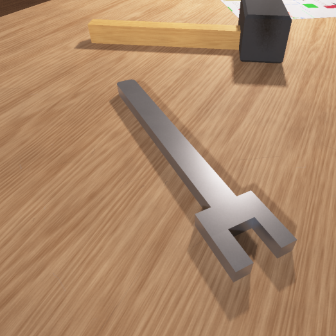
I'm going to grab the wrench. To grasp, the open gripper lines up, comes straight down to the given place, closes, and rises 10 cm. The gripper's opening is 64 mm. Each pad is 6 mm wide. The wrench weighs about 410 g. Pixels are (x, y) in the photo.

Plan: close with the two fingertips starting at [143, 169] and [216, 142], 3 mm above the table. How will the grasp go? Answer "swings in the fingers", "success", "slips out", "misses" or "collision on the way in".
success
